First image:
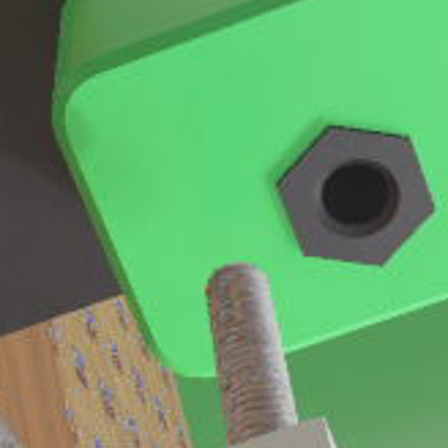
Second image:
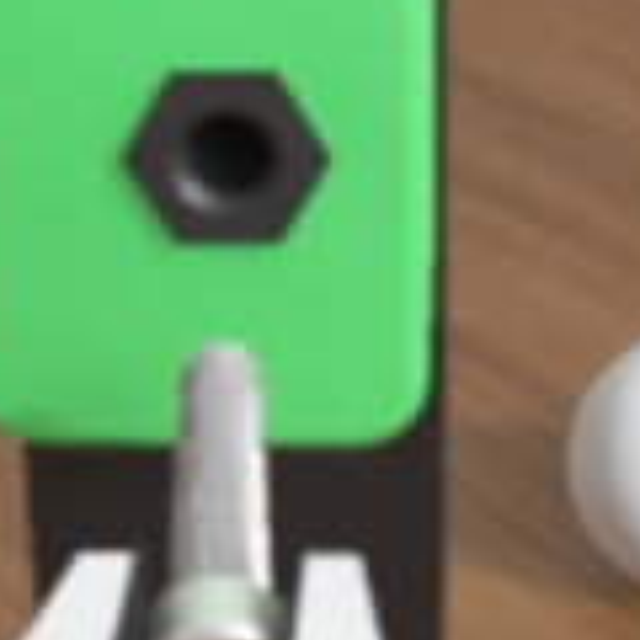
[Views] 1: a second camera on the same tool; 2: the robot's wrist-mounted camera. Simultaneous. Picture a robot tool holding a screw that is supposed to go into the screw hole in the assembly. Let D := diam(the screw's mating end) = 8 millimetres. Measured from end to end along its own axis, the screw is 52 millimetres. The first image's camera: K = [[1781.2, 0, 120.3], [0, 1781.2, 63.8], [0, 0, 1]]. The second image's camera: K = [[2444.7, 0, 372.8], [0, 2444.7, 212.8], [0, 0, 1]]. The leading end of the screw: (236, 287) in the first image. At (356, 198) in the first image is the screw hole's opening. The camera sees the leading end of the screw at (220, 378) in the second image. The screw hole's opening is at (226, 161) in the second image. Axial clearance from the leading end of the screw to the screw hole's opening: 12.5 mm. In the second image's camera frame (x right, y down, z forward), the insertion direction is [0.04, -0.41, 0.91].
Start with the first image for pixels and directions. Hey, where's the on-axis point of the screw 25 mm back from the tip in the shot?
(258, 409)
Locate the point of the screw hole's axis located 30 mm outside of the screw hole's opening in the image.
(389, 308)
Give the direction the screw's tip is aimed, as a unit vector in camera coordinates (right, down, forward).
[-0.04, -0.42, 0.91]
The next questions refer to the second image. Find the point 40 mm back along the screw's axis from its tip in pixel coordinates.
(219, 612)
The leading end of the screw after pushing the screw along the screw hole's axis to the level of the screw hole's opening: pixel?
(233, 319)
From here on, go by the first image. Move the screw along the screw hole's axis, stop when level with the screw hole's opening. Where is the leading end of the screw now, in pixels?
(230, 243)
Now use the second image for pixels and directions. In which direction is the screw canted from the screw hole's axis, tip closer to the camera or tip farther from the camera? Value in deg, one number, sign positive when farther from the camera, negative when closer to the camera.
1.3
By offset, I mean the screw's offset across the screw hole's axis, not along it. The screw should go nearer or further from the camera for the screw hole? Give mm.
Nearer, 16.5 mm.
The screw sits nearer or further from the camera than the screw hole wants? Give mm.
Further, 16.5 mm.
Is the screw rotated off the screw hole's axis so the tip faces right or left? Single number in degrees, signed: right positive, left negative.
-5.2
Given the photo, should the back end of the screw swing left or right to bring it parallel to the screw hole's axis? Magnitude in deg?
Left, 5.2°
